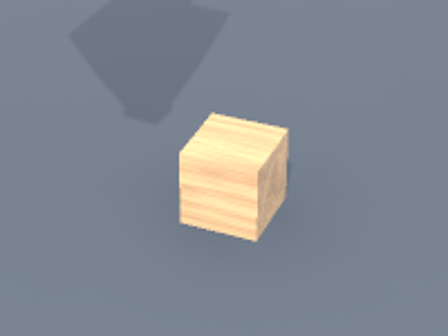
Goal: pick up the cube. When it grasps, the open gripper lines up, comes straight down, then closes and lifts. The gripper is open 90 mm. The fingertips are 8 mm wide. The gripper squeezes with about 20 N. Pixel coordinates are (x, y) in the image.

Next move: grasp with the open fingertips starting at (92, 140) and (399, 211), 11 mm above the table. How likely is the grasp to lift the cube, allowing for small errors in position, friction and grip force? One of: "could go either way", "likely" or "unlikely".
likely
